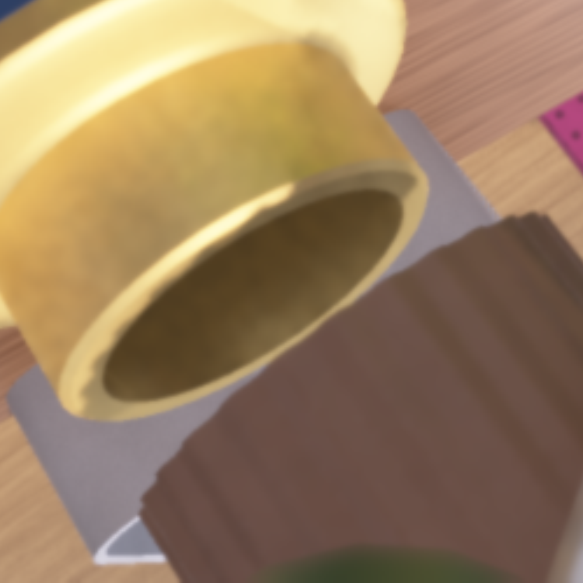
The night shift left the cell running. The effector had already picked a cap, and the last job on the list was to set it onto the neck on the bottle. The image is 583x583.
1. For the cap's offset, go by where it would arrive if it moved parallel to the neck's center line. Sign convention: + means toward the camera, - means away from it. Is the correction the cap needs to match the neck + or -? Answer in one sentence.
The correction is +.
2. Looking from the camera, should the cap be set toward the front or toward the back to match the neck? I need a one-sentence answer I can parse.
It should be set toward the front.
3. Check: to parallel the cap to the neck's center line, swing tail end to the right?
no
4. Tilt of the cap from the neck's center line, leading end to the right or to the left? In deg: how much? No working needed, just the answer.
left, 2 degrees
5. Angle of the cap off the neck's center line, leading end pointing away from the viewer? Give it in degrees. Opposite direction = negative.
-4
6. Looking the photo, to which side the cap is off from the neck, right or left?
Right
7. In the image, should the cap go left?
Yes
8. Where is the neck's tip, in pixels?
(263, 296)
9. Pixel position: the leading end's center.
(361, 364)
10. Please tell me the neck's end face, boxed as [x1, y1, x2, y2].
[72, 170, 425, 420]
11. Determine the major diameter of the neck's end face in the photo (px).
410 px
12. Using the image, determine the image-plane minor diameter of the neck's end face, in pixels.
134 px
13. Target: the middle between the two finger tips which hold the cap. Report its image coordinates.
(469, 489)
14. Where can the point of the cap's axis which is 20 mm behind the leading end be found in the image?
(494, 550)
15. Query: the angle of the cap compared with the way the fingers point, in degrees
74 degrees
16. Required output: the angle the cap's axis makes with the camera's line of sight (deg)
78 degrees
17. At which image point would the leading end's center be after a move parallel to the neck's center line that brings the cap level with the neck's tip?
(304, 279)
